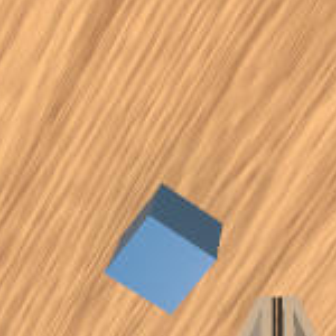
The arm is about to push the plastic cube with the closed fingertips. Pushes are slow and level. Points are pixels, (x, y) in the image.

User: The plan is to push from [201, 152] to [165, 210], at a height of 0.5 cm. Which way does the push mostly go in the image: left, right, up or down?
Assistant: down

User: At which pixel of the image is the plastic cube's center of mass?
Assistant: [166, 247]

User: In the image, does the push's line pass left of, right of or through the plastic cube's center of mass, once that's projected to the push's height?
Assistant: Left of it

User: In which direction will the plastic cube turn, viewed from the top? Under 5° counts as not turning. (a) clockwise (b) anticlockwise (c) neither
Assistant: b
